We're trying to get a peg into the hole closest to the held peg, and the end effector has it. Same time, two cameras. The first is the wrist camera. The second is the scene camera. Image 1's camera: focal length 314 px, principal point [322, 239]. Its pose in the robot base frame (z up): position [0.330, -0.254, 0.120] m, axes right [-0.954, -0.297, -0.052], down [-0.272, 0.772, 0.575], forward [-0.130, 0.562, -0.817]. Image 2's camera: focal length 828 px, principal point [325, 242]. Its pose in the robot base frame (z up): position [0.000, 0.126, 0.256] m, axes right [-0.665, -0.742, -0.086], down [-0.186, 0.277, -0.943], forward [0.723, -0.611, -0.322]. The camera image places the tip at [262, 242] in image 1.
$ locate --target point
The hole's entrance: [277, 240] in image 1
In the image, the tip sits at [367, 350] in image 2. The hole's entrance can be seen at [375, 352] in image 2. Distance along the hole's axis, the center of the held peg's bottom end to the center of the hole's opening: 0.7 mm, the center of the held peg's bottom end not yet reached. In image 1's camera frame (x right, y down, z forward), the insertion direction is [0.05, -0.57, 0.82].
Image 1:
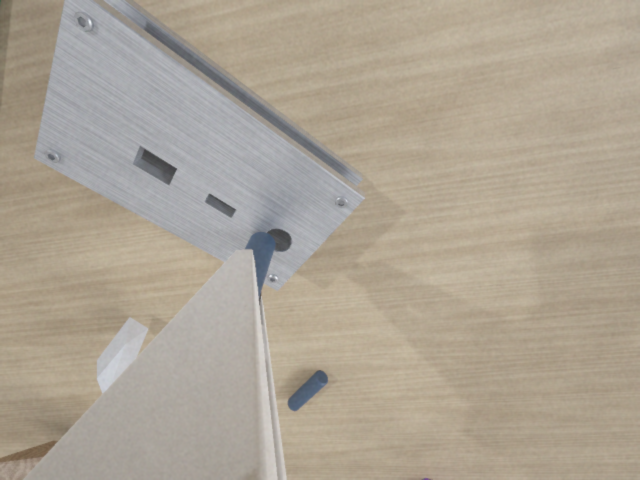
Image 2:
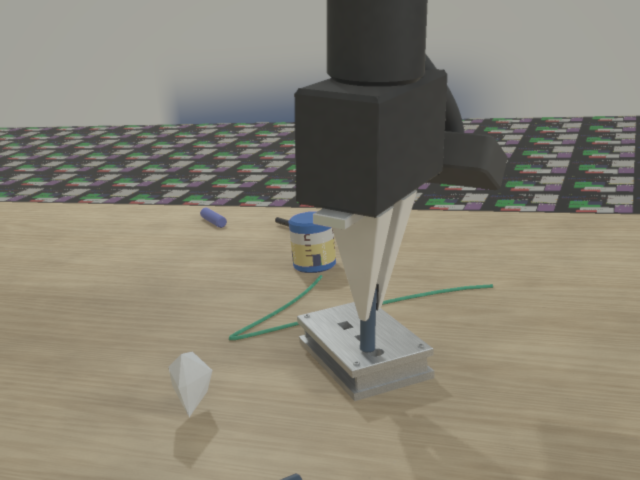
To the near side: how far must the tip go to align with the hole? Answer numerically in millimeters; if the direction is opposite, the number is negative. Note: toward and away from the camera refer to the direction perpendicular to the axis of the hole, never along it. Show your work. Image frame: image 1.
Image 1: tip at [262, 242], hole at [277, 240]
Image 2: tip at [367, 350], hole at [375, 352]
Let g be the gap along the axis, d the offset away from image 1's camera, and s the offset to the right in image 1
s ≈ -4.9 mm
In image 1 it looks 2.1 mm out along the axis: 0.6 g + 0.8 d + 0.03 s = 2.1
In image 2 it looks 1.6 mm out along the axis: 0.89 g - 0.29 d - 0.34 s = 1.6
Solving: g = 0.7 mm, d = 2.3 mm
So: +2.3
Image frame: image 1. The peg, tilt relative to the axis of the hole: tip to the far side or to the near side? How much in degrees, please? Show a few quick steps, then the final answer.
Tip at [262, 242]
10 mm back along its center line: [257, 256]
If it were straight, that would be at [256, 259]
The difference has a component of 3.0 px to the near side
At about 2.27 px/mm, that's 3.0 / 2.27 = 1.3 mm
Its rear end leans asin(1.3 / 10) = 7° that way, so its tip points to the far side
So: far side, 7 degrees
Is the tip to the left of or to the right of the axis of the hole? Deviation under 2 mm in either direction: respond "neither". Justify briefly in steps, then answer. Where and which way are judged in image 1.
Tip at [262, 242], hole at [277, 240]
Gap along the axis ≈ 0.7 mm
Pushed straight in, it lands at [263, 241]
Its miss has a component of 13.9 px left
Scale that way ≈ 2.8 px/mm
Offset = 13.9 / 2.8 = 5.0 mm
So: left
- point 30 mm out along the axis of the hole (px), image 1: [259, 302]
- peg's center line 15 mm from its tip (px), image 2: [367, 326]
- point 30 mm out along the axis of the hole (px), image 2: [372, 307]
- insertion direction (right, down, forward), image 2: [0.09, 0.94, 0.32]
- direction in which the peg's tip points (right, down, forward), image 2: [-0.01, 0.97, 0.23]
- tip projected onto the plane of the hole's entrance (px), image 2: [367, 351]
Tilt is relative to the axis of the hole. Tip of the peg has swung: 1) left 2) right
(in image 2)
1
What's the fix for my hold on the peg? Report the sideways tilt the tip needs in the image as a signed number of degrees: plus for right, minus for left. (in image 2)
5°
